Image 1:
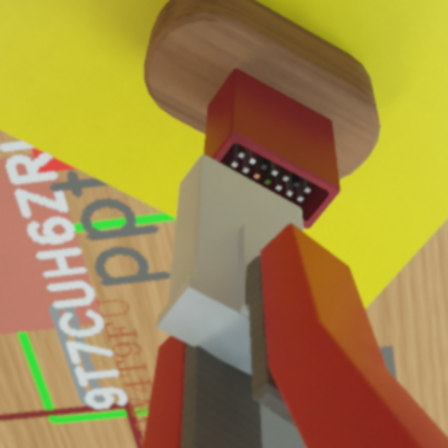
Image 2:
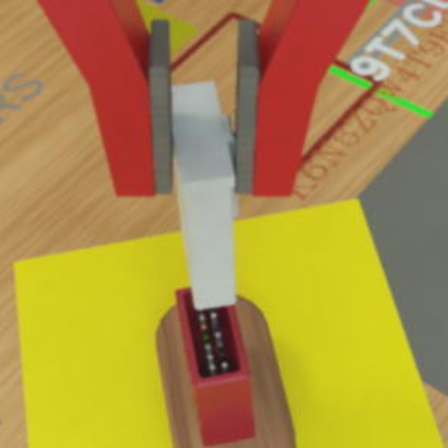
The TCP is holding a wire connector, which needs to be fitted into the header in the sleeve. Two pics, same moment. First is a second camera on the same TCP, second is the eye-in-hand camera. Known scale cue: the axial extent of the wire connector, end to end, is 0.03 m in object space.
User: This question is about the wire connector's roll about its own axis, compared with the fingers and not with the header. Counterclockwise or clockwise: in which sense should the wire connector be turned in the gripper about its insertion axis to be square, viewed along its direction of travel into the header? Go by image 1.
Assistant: Clockwise
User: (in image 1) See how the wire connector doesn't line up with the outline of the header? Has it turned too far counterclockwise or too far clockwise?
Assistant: clockwise
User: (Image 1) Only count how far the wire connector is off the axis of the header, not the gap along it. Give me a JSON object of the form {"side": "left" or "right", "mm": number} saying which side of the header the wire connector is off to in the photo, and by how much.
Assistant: {"side": "left", "mm": 4}
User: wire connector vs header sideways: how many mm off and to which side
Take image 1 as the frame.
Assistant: 4 mm, left
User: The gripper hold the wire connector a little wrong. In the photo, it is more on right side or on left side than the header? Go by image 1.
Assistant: Left side
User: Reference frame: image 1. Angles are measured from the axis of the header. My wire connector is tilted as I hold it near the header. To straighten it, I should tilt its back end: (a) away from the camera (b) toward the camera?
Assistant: a
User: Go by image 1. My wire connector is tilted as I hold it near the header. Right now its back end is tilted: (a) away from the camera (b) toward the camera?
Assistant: b
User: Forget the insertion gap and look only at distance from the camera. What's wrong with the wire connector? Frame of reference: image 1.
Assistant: Too close to the camera.
